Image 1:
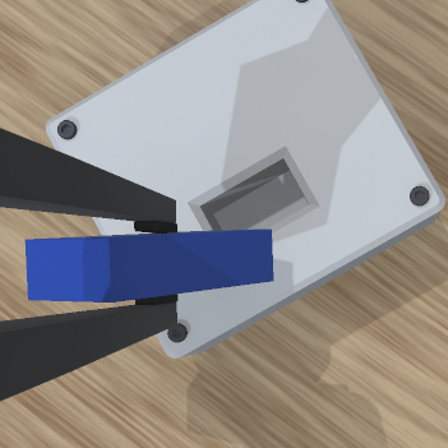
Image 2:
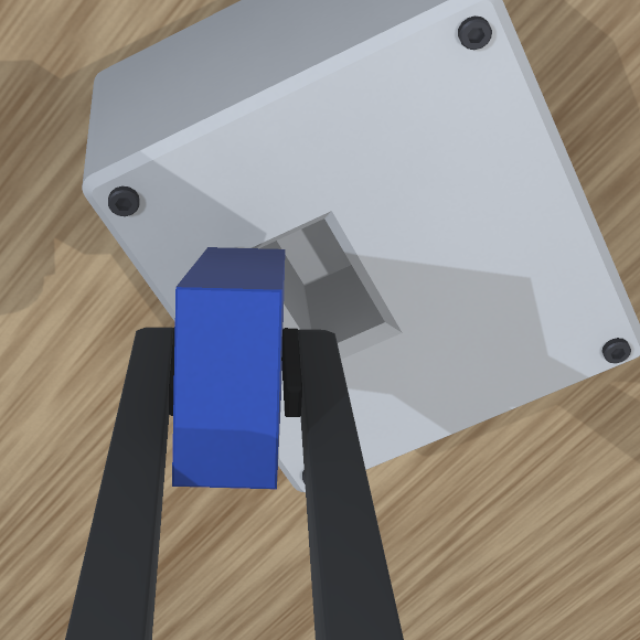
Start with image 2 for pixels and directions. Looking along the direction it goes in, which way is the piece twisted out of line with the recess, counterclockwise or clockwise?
It's twisted 29° clockwise out of line.
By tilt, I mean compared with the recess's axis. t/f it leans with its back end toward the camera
true
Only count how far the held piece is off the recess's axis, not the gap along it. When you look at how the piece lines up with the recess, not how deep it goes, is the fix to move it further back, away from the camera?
Yes
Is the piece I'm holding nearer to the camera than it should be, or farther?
It's nearer than it should be.
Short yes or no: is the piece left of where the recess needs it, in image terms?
Yes
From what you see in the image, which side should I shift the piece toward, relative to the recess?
The right
